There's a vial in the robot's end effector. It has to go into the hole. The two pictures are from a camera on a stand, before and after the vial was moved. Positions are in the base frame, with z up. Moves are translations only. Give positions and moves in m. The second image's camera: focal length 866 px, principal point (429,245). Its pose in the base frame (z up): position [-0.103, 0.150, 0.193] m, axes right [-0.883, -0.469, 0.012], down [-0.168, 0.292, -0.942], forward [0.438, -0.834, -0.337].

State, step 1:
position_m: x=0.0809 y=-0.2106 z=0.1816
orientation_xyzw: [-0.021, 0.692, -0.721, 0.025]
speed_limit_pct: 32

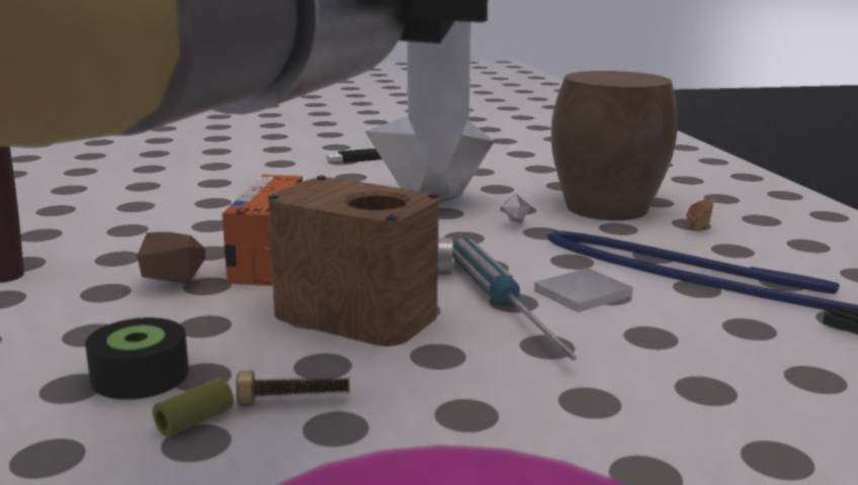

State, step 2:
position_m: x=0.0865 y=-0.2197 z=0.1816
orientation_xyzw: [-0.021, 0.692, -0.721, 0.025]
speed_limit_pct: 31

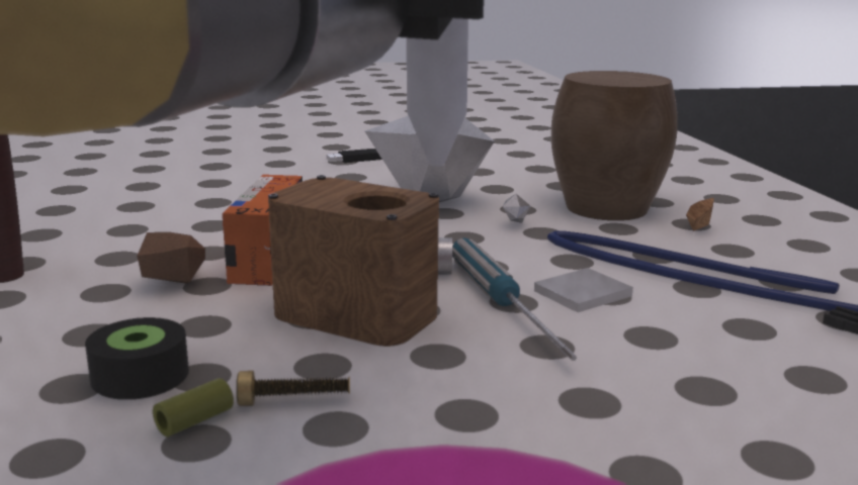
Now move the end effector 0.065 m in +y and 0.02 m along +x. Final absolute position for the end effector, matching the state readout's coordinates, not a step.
x=0.1065 y=-0.1547 z=0.1816
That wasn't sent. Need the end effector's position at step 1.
x=0.0809 y=-0.2106 z=0.1816
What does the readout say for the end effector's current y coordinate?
-0.2197
